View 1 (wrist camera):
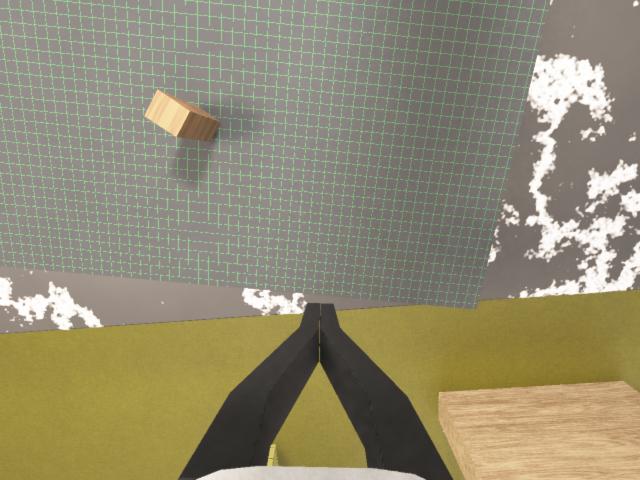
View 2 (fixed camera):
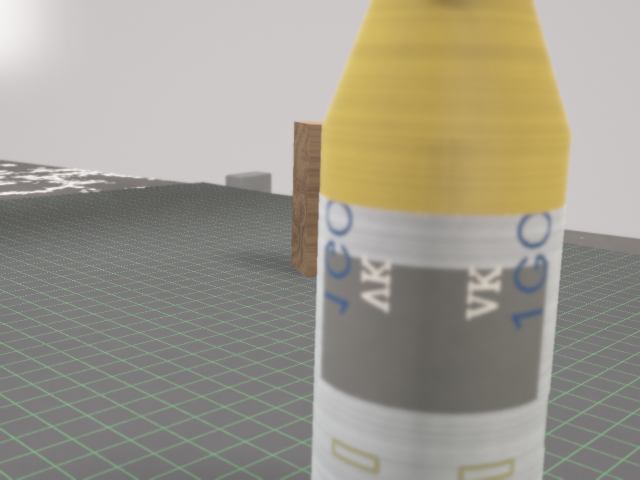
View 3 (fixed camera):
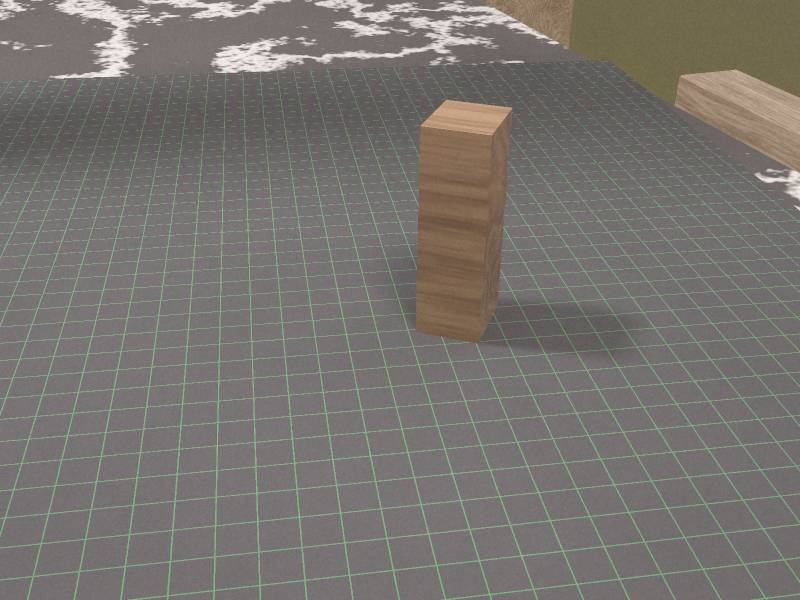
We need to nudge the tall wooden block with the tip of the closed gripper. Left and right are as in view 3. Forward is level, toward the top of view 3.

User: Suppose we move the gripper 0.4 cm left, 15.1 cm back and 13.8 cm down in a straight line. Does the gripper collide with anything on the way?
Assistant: No
